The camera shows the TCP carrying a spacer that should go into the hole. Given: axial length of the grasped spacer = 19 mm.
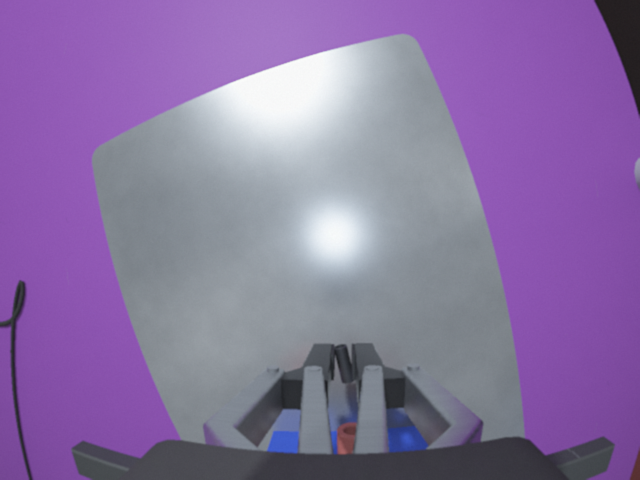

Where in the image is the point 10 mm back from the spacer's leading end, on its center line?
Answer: (343, 362)
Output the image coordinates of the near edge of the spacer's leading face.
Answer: (348, 383)
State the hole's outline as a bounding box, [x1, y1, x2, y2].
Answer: [343, 425, 361, 434]
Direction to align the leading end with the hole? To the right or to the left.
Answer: Right
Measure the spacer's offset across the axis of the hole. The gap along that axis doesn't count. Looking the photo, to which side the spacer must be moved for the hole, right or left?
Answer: Right
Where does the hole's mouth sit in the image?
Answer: (352, 429)
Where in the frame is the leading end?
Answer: (348, 380)
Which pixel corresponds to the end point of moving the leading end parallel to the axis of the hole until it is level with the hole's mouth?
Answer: (349, 429)
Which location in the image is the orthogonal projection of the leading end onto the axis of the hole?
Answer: (351, 380)
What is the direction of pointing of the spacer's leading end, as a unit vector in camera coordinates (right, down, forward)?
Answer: [0.23, 0.97, 0.00]
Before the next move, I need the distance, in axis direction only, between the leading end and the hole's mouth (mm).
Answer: 29.4
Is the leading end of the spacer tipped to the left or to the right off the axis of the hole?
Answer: Right
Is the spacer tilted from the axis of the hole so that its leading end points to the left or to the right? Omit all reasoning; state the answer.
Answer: Right
